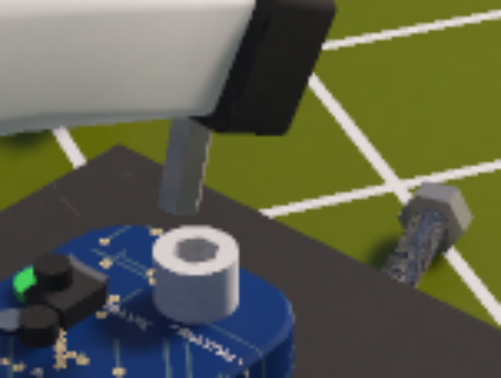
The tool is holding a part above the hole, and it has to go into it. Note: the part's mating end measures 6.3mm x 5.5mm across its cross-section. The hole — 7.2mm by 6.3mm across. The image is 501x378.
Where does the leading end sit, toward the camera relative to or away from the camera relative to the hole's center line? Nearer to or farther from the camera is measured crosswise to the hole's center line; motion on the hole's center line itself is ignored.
Toward

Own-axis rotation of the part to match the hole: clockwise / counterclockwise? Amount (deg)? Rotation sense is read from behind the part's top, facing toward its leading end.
Hard to tell from this view: somewhere between 29° clockwise and 3° counterclockwise. A closer look or another angle would help.

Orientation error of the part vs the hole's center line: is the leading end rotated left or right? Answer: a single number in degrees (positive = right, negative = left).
-10
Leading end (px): (178, 206)
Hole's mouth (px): (195, 250)
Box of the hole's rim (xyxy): [172, 237, 218, 263]
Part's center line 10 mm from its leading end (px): (188, 144)
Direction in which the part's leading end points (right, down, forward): [-0.22, 0.74, 0.64]
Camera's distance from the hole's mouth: 33.8 cm
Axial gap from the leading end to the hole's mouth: 9 mm
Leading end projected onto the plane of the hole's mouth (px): (179, 260)
